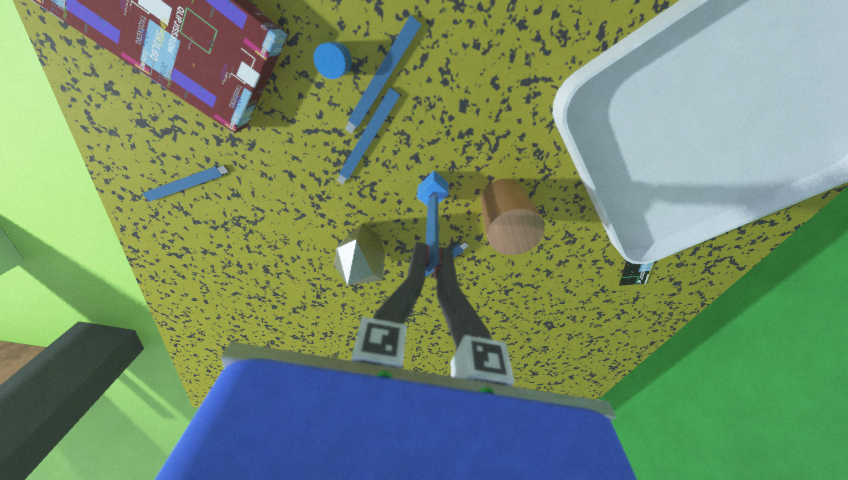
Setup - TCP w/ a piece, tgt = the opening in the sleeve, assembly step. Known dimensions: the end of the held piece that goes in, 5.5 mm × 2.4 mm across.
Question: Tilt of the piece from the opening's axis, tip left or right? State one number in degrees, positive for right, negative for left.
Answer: 0

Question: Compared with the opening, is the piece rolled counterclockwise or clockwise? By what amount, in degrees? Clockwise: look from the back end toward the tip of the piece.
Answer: Can't tell exactly from this view: somewhere between 28° clockwise and 8° counterclockwise. I'd look again from closer, or from another side.

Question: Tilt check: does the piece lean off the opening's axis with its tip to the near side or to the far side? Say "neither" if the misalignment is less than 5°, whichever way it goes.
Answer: neither

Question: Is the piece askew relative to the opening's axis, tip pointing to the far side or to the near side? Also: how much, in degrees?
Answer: 0°

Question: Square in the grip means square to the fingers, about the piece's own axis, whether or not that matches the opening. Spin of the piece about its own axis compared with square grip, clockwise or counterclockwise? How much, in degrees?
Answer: Can't tell exactly from this view: somewhere between 50° clockwise and 14° clockwise. I'd look again from closer, or from another side.
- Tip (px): (433, 195)
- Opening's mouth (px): (432, 195)
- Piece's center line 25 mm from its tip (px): (432, 212)
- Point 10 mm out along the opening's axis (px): (432, 201)
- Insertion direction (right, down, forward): [0.02, -0.58, 0.82]
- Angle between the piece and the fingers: 0°
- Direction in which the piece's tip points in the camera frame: [0.02, -0.58, 0.82]
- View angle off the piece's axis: 27°
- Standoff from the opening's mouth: 0.2 mm
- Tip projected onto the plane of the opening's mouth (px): (433, 195)
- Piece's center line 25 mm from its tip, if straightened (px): (432, 212)
